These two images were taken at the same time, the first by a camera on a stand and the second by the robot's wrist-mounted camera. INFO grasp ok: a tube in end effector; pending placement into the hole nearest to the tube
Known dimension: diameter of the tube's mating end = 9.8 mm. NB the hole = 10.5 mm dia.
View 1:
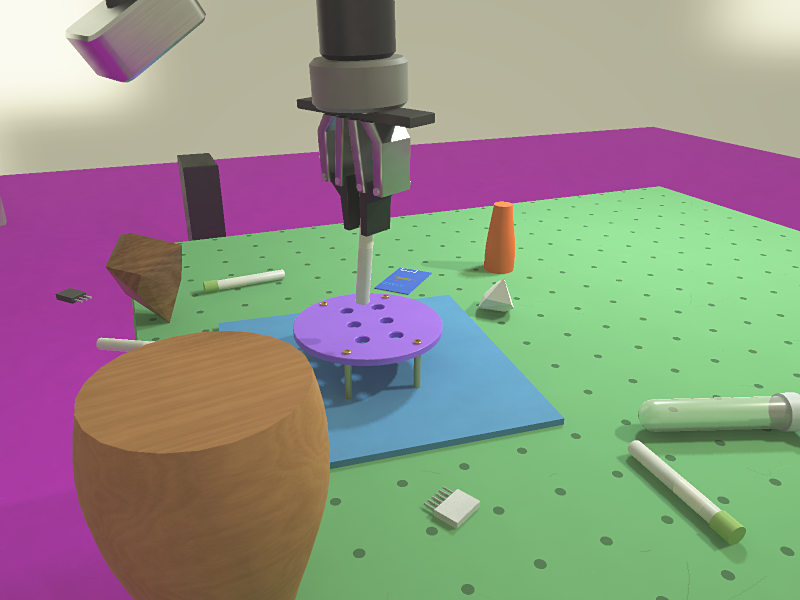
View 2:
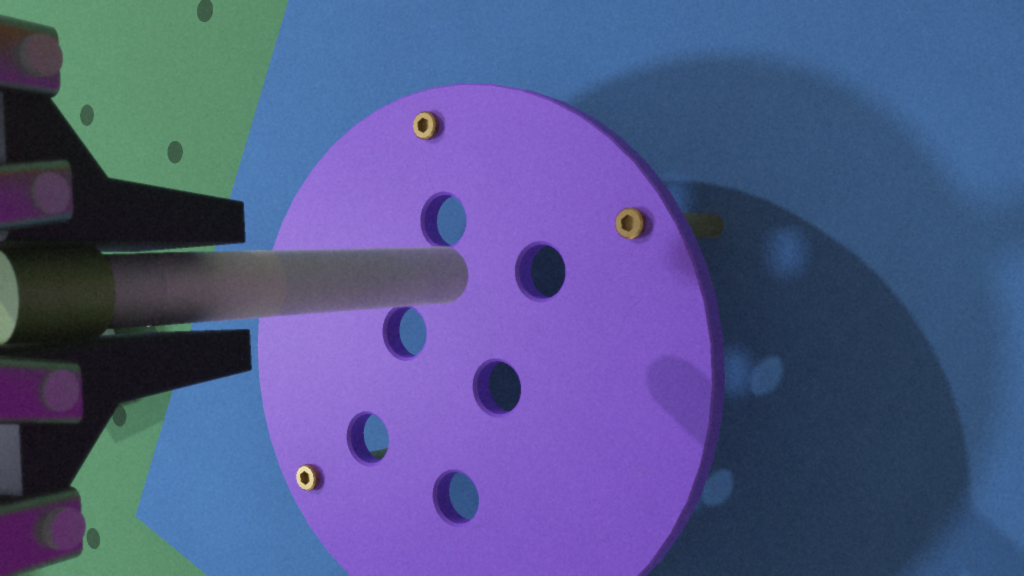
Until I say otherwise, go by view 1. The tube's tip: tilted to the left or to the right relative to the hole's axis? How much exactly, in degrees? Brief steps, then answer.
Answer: Tip at (362, 302)
30 mm back along its center line: (364, 261)
If it were straight, that would be at (361, 262)
The difference has a component of 3.6 px to the right
At about 1.48 px/mm, that's 3.6 / 1.48 = 2.4 mm
Its back end leans asin(2.4 / 30) = 5° that way, so its tip points to the left
=> 5° left
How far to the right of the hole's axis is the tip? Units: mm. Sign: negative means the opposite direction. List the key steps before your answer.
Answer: Tip at (362, 302), hole at (362, 339)
Gap along the axis ≈ 28.5 mm
Pushed straight in, it lands at (362, 339)
Its miss has a component of 0.9 px to the right
Scale that way ≈ 1.41 px/mm
Offset = 0.9 / 1.41 = 0.6 mm
=> 0.6
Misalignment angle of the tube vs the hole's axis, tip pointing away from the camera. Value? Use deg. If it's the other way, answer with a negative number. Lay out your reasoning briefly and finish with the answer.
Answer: If it were straight, the tube would be seen about 66° from end-on
It's seen about 70° from end-on
Its back end leans 70 - 66 = 4° further from the camera, so its tip points nearer to the camera
=> -4
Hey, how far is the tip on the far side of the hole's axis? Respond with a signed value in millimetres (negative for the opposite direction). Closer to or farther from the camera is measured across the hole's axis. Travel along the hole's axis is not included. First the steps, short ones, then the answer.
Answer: View 1: tip at (362, 302), hole at (362, 339)
View 2: tip at (449, 274), hole at (540, 271)
Let g be the gap along the axis, d the offset away from view 1's camera, and s the offset to the right in view 1
s ≈ 0.6 mm
In view 1 it looks 25.5 mm out along the axis: 0.89 g + 0.46 d = 25.5
In view 2 it looks 0.0 mm across the axis (down is positive): 0.77 d - 0.63 s = 0.0
Solving: g = 28.4 mm, d = 0.5 mm
=> 0.5
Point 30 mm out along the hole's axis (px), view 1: (361, 301)
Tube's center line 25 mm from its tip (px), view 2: (340, 280)
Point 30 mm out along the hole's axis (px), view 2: (447, 274)
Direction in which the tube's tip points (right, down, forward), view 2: [0.64, -0.04, 0.77]
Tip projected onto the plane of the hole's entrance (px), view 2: (536, 271)
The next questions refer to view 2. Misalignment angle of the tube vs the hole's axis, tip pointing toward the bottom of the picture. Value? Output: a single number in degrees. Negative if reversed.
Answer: -1
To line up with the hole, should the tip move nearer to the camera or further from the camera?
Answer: Nearer
